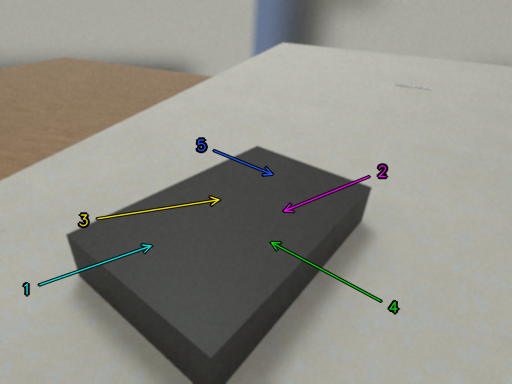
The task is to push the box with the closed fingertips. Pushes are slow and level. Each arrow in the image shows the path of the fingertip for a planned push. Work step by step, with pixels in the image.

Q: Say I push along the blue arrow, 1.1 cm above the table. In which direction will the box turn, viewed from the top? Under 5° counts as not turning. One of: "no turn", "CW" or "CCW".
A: Center of mass: (242, 226)
Path: (213, 150) to (272, 174)
Looking along the push, its line passes 6.1 cm left of the center of mass.
Pushing on the left turns it clockwise.
Answer: CW
